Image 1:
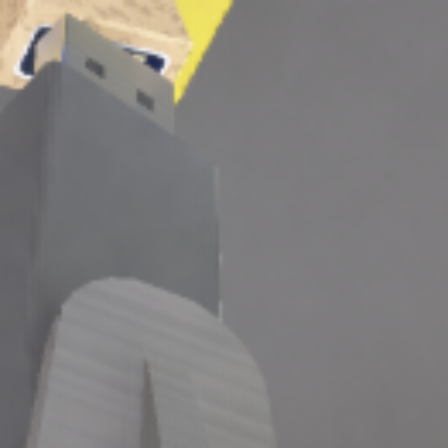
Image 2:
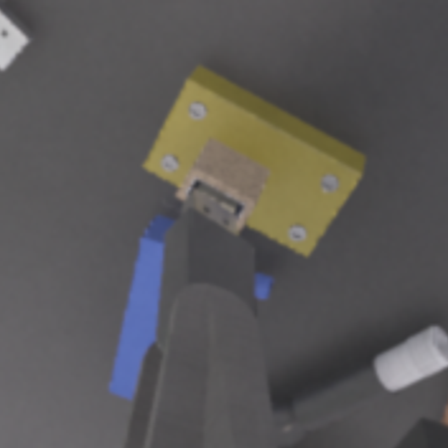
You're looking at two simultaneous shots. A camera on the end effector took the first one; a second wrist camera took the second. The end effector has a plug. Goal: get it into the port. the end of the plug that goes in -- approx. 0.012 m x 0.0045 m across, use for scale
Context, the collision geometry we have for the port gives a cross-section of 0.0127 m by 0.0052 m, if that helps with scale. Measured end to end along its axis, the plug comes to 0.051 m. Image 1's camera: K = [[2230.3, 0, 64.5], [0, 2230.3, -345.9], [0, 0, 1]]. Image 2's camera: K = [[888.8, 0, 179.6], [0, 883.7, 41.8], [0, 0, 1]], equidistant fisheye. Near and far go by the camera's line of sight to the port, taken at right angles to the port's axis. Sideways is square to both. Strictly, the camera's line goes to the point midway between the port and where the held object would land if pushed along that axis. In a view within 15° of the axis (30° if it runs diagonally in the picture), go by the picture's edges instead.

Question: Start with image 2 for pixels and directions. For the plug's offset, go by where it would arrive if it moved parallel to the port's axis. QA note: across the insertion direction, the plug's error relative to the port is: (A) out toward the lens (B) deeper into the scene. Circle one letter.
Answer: B
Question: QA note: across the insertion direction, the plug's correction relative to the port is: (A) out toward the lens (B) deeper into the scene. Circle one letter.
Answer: A
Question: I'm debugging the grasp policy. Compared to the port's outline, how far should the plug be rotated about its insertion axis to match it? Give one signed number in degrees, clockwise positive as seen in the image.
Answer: -12.8°
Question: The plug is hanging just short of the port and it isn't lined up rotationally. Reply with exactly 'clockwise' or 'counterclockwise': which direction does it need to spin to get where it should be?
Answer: counterclockwise
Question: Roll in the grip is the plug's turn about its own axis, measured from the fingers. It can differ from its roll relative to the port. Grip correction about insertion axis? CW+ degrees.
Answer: -13.6°
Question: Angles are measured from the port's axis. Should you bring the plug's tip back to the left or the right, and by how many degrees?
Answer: The right, 14.3°
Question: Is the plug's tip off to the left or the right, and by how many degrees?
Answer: The left, 14.3°
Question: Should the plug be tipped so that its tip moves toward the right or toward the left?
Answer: Its tip should move toward the right.
